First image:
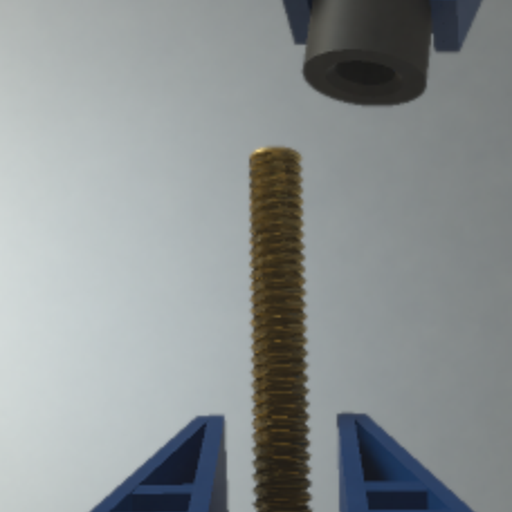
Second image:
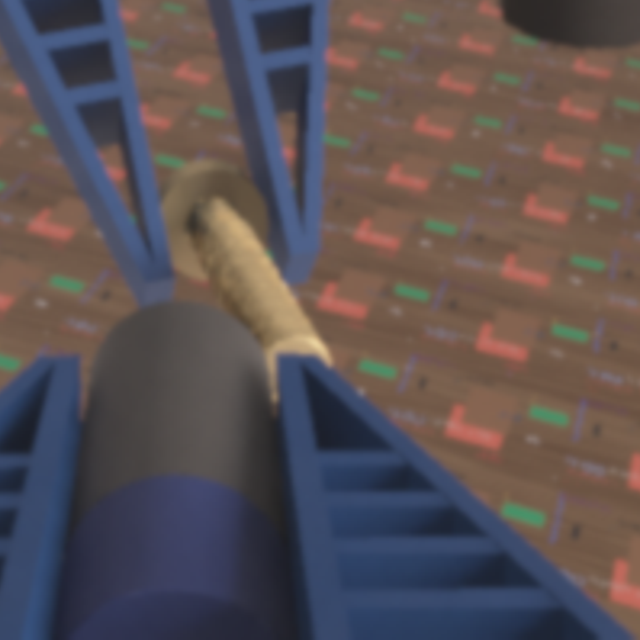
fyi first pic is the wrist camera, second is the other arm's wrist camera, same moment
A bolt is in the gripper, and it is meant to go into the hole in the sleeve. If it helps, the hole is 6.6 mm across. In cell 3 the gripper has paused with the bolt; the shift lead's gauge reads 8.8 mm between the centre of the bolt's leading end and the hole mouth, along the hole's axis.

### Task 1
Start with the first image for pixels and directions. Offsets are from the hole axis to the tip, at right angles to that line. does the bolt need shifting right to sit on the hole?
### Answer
yes
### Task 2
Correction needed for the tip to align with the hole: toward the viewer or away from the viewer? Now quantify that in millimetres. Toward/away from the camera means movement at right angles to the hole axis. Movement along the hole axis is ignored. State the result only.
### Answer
Toward, 4.1 mm
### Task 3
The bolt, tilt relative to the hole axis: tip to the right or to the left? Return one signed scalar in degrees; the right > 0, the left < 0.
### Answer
-9.2
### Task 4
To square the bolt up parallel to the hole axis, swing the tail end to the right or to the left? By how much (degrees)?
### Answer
Left, 9.2 degrees
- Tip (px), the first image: (275, 156)
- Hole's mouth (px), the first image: (364, 79)
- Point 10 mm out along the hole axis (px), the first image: (353, 162)
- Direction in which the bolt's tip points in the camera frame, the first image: [0.00, -0.89, 0.47]
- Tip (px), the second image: (296, 372)
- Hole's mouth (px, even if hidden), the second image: (180, 388)
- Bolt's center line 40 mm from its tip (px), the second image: (209, 219)
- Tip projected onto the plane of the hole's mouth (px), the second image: (303, 421)
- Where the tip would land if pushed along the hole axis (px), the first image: (286, 84)
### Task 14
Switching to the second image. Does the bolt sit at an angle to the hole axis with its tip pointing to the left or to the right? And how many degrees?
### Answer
Right, 9.3 degrees
